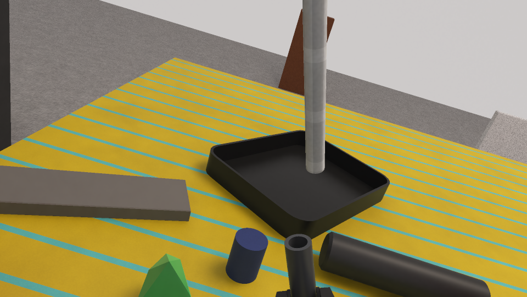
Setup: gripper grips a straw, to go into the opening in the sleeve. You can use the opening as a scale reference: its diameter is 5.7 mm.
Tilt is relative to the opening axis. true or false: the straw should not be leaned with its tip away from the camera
true
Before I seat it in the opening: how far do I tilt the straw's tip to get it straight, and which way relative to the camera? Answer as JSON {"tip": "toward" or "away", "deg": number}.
{"tip": "toward", "deg": 15}
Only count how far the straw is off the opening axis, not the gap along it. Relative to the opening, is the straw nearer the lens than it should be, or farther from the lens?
Nearer
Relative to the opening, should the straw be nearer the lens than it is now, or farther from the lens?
Farther
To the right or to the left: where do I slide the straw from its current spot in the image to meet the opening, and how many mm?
To the left, 6.4 mm
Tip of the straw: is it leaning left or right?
Left.
